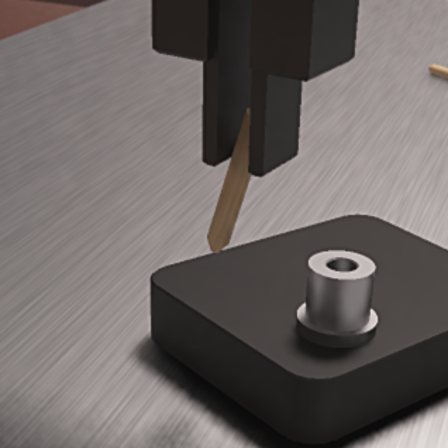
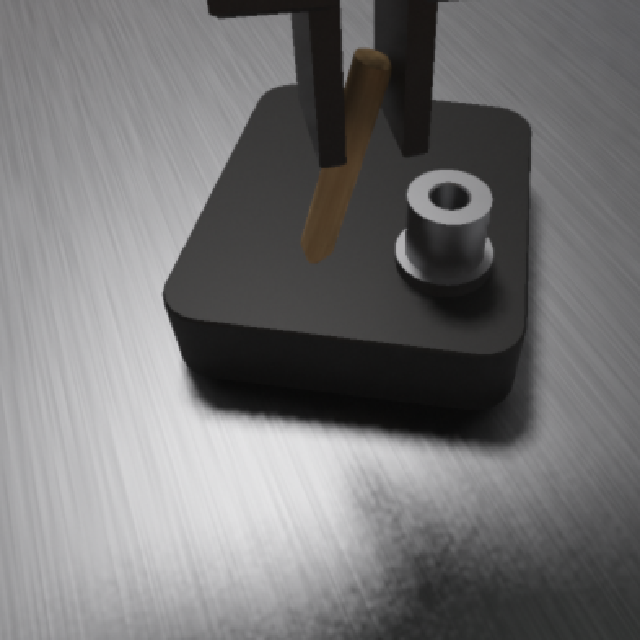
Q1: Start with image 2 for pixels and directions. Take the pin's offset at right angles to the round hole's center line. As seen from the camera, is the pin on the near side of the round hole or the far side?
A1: near

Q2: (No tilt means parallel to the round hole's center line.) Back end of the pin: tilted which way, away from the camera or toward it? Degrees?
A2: Away from the camera, 4°

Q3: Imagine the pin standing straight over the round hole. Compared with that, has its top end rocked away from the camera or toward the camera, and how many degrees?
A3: Away from the camera, 4 degrees.

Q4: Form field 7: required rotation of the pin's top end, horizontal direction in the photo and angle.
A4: Left, 16°

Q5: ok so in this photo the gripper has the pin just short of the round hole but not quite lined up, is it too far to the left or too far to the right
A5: too far to the left

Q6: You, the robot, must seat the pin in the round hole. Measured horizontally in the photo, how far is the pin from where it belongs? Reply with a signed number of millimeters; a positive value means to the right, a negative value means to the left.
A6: -24.9 mm

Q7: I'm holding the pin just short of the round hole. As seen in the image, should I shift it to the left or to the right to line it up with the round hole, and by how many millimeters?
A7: To the right, 24.9 mm
